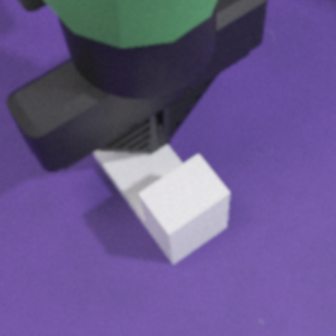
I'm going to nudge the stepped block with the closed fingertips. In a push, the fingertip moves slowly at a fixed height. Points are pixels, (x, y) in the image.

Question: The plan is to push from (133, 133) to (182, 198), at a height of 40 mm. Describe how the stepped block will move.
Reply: It slides along with almost no turn.
